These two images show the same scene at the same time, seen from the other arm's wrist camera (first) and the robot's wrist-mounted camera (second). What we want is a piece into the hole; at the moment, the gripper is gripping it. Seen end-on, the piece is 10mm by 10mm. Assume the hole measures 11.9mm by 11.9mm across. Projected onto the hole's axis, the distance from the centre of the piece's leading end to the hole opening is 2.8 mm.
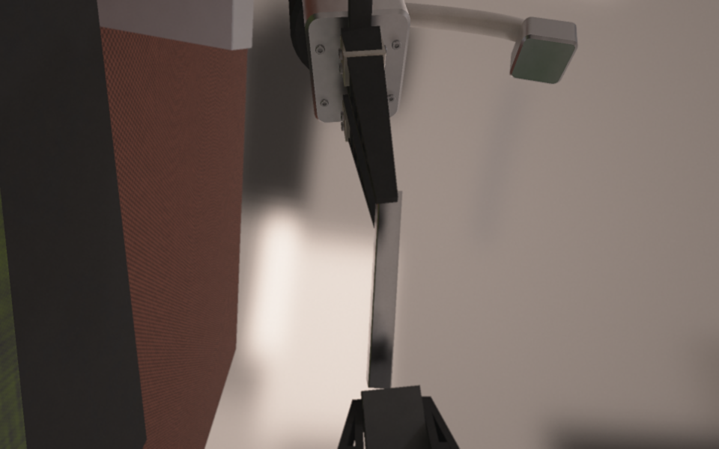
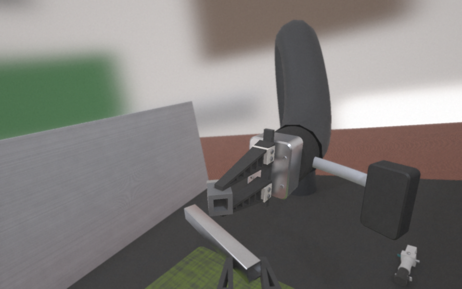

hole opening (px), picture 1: [388, 388]
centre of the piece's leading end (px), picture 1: [378, 383]
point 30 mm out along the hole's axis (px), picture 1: [379, 307]
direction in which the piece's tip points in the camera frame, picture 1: [-0.05, 1.00, 0.01]
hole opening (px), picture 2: [220, 205]
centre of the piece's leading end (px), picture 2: [190, 211]
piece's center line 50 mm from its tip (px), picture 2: [222, 241]
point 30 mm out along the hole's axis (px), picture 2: [225, 229]
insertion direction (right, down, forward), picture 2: [-0.14, -0.34, 0.93]
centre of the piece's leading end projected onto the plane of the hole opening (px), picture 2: [190, 209]
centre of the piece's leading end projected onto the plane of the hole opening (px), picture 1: [379, 390]

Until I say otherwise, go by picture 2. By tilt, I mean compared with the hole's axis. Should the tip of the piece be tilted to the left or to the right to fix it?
The tip should be tilted to the right.

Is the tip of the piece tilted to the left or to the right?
The tip is tilted to the left.

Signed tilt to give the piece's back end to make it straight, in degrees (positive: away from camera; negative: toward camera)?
+7°

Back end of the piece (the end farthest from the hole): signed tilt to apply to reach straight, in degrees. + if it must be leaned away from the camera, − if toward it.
7°

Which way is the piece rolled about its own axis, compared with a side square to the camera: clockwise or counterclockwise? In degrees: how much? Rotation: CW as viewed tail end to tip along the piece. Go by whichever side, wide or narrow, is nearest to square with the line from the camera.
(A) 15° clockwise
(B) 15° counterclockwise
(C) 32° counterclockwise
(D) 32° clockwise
D

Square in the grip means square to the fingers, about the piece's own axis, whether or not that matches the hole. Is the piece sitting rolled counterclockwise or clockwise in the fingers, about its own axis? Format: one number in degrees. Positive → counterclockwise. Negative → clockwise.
5
